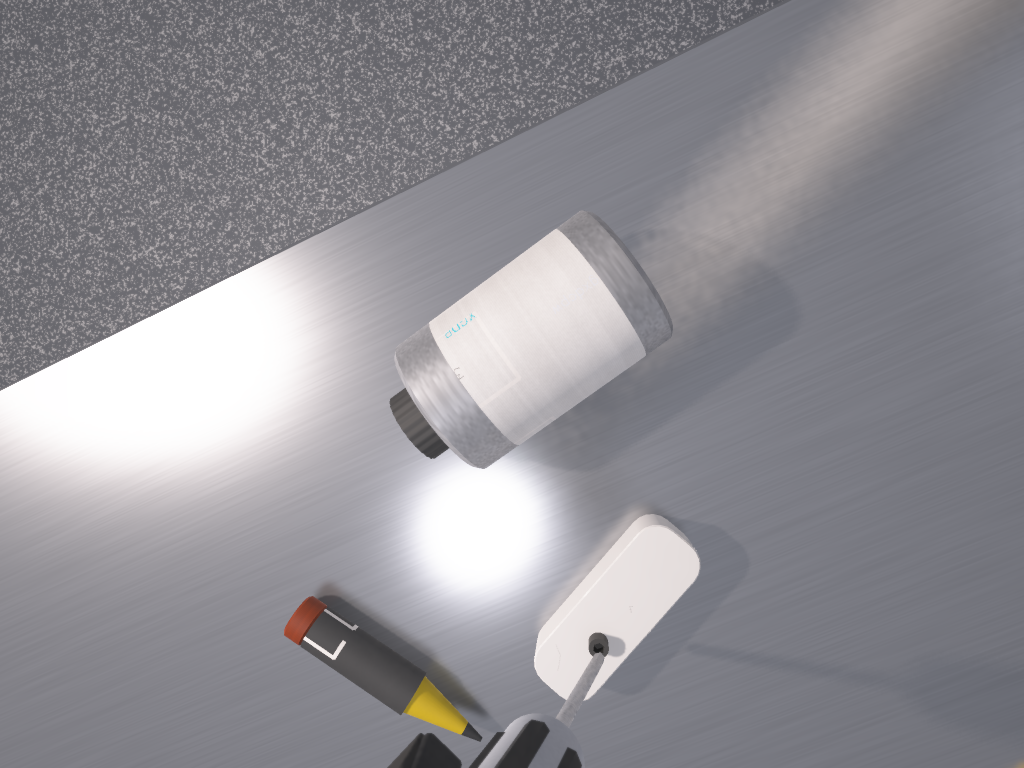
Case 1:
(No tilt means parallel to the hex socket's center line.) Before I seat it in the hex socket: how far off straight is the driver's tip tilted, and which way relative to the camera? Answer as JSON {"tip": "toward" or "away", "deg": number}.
{"tip": "away", "deg": 9}
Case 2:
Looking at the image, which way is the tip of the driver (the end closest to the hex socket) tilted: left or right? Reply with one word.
right
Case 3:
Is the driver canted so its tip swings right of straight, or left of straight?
Right
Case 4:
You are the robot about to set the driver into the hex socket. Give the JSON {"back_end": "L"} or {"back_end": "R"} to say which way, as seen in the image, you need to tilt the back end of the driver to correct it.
{"back_end": "R"}
